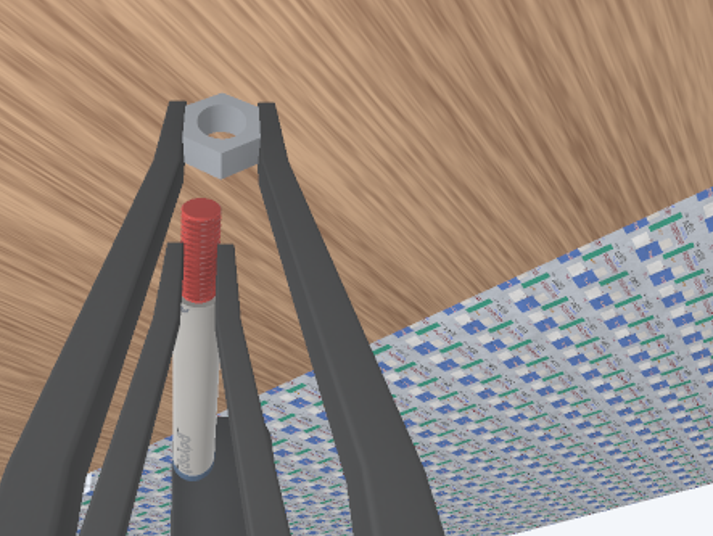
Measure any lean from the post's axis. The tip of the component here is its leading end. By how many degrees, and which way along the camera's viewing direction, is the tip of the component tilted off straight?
22° away from the camera

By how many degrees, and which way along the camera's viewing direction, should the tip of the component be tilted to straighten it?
22° toward the camera

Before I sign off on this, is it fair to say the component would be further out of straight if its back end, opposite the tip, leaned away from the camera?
No

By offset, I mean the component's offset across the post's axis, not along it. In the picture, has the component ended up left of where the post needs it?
No
